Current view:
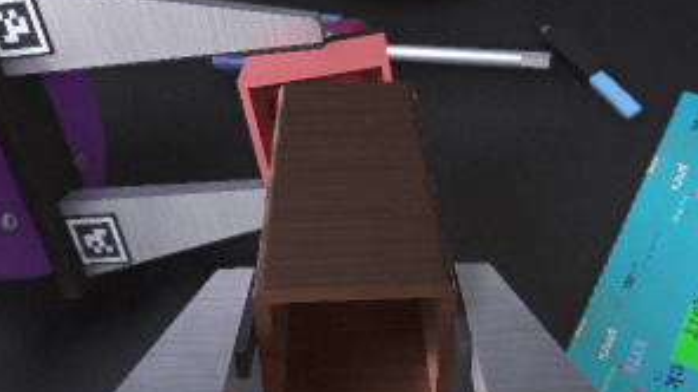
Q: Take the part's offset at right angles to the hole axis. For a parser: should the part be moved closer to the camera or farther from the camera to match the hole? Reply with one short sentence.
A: It should be moved farther from the camera.
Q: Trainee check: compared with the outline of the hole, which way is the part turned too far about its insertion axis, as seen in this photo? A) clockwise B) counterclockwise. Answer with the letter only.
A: A
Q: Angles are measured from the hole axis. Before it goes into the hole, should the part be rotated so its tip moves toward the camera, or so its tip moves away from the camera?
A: It should be rotated so its tip moves away from the camera.
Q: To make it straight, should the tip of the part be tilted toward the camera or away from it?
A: The tip should be tilted 6° away from the camera.
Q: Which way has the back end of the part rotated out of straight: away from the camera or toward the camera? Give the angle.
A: Away from the camera, 6°
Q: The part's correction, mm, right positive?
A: -4.9 mm
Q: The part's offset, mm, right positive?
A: 4.9 mm
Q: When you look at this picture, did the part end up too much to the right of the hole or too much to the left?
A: right
